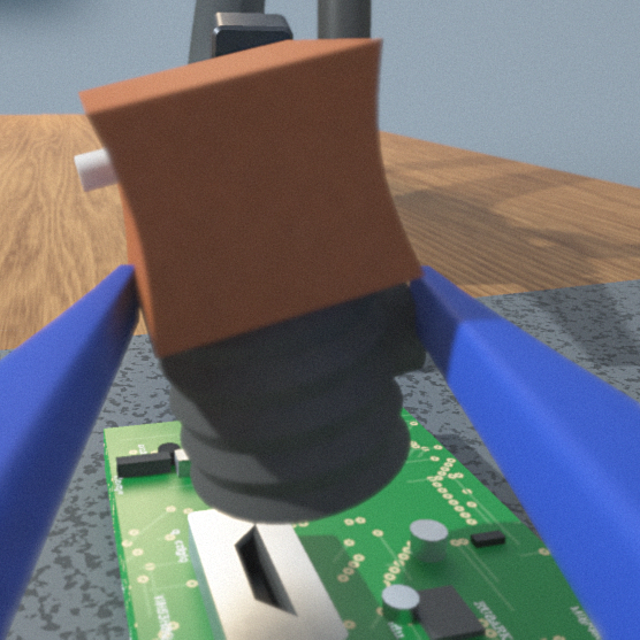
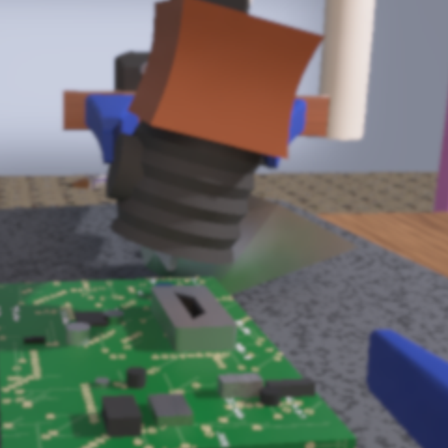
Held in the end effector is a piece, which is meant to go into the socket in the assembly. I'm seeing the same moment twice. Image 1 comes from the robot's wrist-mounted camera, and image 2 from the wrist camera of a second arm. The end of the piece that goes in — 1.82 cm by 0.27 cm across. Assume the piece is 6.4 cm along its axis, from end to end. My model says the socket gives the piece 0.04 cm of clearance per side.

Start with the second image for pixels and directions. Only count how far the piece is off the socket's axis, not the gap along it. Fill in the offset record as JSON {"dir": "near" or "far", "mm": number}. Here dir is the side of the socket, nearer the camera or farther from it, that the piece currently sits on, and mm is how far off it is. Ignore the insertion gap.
{"dir": "near", "mm": 3.5}

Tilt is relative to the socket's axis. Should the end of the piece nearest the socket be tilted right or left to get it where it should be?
right

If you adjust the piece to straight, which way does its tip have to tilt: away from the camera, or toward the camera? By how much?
Away from the camera, 4 degrees

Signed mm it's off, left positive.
7.2 mm

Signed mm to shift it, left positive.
-7.2 mm

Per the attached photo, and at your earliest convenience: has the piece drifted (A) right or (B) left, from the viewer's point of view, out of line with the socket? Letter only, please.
B
